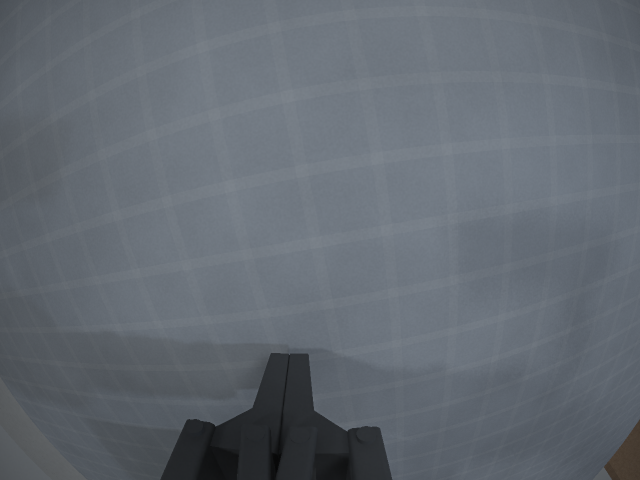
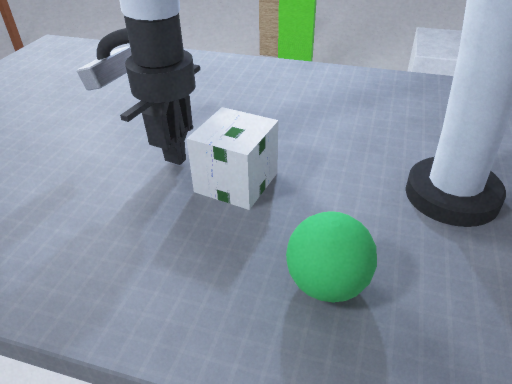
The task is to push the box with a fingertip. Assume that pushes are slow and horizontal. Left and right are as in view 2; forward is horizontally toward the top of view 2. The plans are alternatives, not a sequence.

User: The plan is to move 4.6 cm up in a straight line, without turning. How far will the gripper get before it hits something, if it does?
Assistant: All the way

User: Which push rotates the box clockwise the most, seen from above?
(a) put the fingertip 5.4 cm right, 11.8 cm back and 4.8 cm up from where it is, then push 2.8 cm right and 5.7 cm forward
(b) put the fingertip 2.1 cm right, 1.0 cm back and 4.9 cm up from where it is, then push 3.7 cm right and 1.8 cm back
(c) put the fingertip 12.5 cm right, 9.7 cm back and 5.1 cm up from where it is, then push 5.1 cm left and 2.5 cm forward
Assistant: (c)

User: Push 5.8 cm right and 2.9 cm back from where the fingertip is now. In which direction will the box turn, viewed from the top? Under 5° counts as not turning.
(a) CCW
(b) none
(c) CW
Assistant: b

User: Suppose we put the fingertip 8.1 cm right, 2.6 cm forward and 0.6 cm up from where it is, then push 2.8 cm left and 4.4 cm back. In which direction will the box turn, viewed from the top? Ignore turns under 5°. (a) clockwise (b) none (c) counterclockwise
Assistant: c

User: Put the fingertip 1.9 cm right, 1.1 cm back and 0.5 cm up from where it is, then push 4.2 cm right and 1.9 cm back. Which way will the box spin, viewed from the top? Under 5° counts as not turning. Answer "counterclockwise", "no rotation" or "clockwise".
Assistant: no rotation

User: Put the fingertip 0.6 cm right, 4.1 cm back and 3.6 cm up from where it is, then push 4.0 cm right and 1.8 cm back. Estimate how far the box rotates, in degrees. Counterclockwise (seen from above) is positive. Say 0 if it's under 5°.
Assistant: 27
